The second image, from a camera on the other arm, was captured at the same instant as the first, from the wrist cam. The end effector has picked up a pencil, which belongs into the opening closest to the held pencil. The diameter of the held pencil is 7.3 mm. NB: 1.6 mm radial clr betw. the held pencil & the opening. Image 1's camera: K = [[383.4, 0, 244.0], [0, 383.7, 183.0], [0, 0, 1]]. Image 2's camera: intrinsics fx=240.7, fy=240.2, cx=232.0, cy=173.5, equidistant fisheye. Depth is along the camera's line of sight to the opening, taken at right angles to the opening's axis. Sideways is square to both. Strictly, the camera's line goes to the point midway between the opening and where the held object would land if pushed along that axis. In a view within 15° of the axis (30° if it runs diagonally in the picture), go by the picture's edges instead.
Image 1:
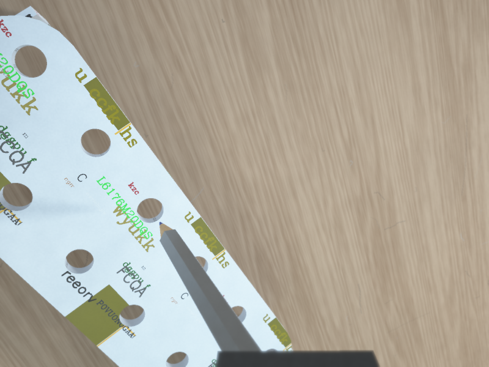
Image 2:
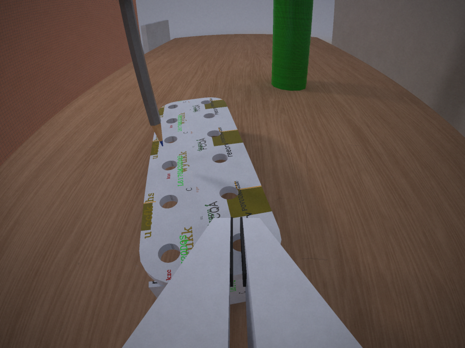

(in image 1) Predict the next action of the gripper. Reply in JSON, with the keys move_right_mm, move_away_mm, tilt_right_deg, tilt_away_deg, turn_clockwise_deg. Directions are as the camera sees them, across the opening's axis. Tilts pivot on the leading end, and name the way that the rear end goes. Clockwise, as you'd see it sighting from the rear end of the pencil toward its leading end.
{"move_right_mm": -2.0, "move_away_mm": -0.5, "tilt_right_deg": -5, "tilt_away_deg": -1, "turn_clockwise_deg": 0}

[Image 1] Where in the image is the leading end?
(160, 222)

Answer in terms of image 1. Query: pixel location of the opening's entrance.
(150, 210)

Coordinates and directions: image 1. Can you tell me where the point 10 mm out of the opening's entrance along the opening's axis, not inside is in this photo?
(153, 218)

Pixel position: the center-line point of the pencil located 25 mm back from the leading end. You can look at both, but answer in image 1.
(177, 249)

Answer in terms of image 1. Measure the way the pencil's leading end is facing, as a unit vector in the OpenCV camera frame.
[-0.41, -0.24, 0.88]

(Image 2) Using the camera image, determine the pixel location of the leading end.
(162, 146)

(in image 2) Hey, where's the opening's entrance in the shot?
(169, 165)

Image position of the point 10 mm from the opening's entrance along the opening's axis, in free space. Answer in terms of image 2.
(166, 152)

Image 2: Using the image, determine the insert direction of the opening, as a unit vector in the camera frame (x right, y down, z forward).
[0.03, 0.77, 0.63]

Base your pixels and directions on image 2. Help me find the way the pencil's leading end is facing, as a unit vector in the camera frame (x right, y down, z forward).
[0.11, 0.78, 0.61]

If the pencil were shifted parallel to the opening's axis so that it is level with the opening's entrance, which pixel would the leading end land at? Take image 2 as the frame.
(167, 164)

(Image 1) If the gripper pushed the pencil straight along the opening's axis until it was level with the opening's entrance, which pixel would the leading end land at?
(155, 210)

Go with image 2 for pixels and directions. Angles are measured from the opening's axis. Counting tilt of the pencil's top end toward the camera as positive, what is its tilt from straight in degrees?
-3°

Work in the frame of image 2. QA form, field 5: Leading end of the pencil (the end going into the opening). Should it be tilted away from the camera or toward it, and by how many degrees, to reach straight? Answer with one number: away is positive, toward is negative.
3°
